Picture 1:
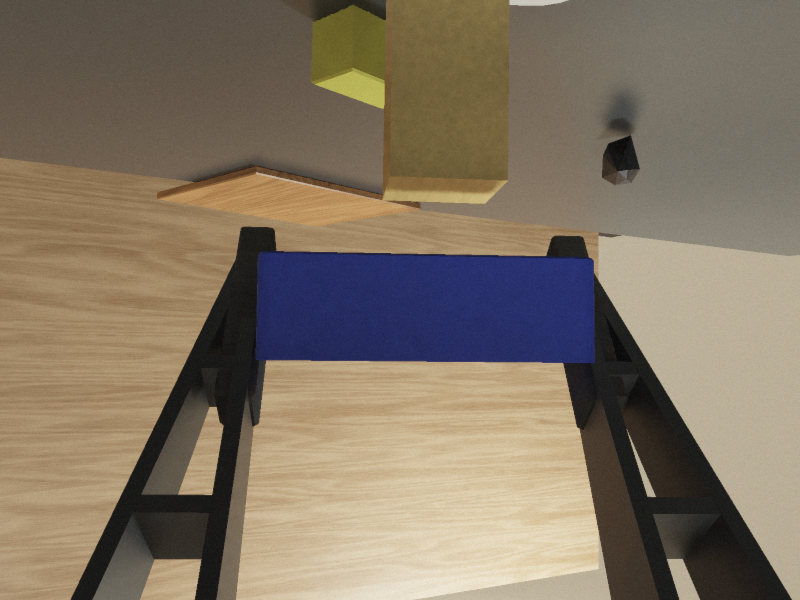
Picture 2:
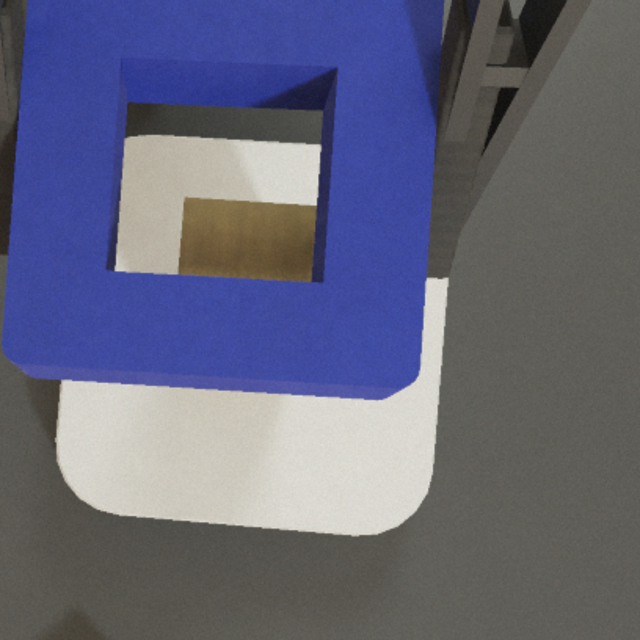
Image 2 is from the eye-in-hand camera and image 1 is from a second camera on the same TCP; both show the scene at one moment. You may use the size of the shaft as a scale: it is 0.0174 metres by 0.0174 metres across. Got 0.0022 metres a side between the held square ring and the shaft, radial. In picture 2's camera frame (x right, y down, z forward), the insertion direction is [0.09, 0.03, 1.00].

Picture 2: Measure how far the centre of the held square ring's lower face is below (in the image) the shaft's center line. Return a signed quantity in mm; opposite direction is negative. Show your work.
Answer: Leading end at [217, 203], shaft at [249, 271]
Gap along the axis ≈ 13.5 mm
Pushed straight on, it lands at [216, 231]
Its miss has a component of 41.3 px up in the image
Scale that way ≈ 8.09 px/mm
Offset = 41.3 / 8.09 = 5.1 mm
Answer: -5.1
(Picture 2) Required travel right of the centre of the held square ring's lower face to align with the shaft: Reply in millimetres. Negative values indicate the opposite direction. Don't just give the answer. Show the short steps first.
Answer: Leading end at [217, 203], shaft at [249, 271]
Gap along the axis ≈ 13.5 mm
Pushed straight on, it lands at [216, 231]
Its miss has a component of 33.1 px left
Scale that way ≈ 8.2 px/mm
Offset = 33.1 / 8.2 = 4.0 mm
Answer: +4.0
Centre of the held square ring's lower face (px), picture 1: [414, 272]
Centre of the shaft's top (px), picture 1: [441, 191]
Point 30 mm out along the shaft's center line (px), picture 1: [438, 382]
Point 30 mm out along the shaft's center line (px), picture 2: [262, 210]
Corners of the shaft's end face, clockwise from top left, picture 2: [184, 197], [326, 206], [315, 347], [172, 337]
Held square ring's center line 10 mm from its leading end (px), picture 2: [220, 177]
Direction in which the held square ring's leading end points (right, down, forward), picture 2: [0.08, 0.04, 1.00]
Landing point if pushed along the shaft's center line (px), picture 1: [415, 183]
